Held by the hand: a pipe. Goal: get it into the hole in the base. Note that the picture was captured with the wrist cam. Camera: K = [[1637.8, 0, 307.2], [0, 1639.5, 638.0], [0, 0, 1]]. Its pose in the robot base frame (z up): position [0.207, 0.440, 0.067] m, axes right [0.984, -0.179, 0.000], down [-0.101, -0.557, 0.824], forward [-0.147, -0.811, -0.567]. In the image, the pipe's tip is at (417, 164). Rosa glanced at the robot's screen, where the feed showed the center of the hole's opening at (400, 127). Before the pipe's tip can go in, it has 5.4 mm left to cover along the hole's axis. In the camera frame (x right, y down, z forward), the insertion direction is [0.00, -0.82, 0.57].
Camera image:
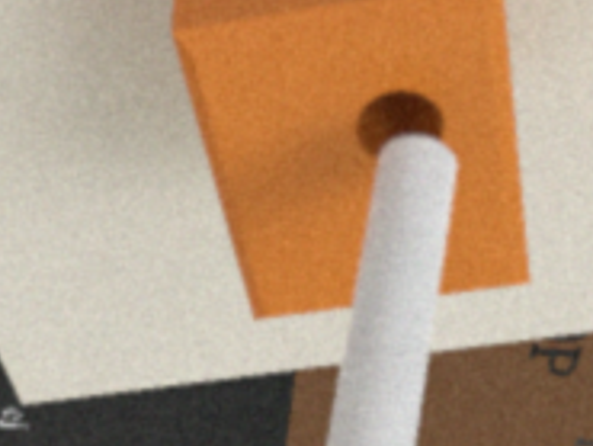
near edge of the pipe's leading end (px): (415, 135)
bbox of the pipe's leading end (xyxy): [378, 135, 456, 192]
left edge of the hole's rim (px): (356, 130)
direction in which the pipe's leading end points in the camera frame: [0.15, -0.88, 0.46]
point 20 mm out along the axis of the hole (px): (407, 272)
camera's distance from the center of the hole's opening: 16.5 cm
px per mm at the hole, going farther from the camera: 8.6
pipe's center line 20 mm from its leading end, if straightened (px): (426, 316)
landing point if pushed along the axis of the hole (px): (415, 127)
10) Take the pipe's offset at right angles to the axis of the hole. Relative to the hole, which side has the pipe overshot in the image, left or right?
Right
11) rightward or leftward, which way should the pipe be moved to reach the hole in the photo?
leftward
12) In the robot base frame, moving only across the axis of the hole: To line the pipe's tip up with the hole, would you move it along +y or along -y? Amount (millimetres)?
0.2 mm +y
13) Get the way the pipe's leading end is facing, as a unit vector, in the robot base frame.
[0.17, 0.09, -0.98]
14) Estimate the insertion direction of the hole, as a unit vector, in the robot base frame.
[0.00, 0.00, -1.00]
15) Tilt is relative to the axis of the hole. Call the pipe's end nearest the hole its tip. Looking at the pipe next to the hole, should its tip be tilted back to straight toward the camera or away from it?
Its tip should be tilted back away from the camera.
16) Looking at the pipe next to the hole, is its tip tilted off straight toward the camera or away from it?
Its tip is tilted off toward the camera.
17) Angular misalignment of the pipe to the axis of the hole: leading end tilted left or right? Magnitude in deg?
9.5° right
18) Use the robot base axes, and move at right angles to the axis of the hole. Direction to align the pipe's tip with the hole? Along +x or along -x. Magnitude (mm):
1.4 mm -x
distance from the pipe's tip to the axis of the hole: 1.5 mm
